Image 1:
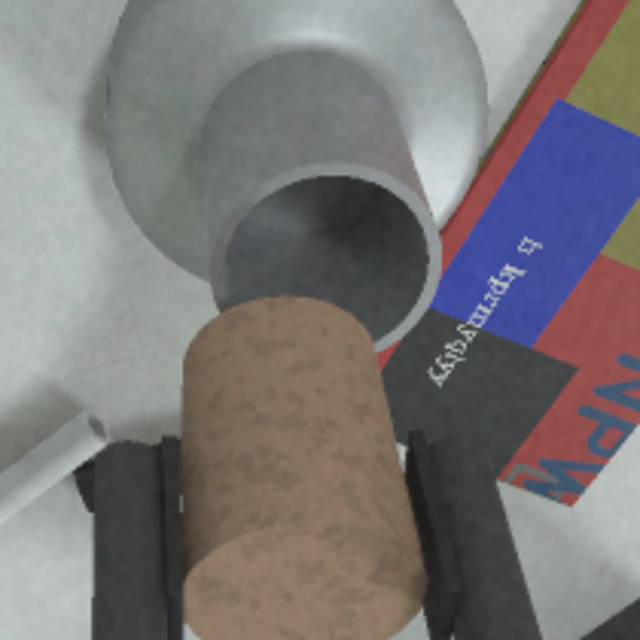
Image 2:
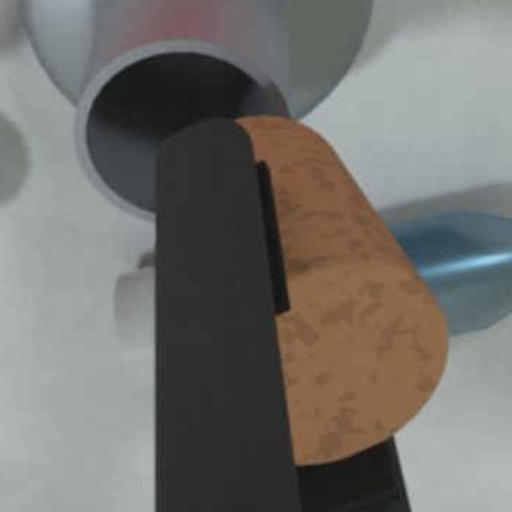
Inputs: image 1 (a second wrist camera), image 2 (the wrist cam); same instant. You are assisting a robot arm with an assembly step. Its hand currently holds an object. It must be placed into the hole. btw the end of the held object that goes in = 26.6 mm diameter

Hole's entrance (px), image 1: (325, 270)
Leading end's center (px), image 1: (279, 367)
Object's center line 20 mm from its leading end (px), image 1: (291, 485)
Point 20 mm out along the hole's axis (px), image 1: (343, 351)
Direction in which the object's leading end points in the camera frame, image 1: [-0.04, -0.78, 0.62]
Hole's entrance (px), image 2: (181, 139)
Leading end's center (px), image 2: (252, 201)
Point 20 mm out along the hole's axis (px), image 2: (174, 223)
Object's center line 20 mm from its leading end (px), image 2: (285, 282)
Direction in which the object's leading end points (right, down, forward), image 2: [-0.07, -0.55, 0.83]
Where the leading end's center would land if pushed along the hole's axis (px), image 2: (252, 155)
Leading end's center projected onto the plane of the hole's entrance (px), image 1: (272, 321)
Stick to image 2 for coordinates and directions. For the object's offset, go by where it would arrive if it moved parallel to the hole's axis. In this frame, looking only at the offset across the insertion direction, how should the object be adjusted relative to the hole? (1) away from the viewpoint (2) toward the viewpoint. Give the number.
2
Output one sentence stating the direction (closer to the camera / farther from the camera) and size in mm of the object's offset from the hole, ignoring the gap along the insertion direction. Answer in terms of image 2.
The object is 2.4 mm farther from the camera.
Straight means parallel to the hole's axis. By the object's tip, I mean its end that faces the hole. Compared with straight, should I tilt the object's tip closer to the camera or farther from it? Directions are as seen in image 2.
Closer to the camera.
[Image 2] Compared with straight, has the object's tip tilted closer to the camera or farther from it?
Farther from the camera.
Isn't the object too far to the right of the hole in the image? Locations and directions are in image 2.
Yes
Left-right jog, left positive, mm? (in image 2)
10.1 mm
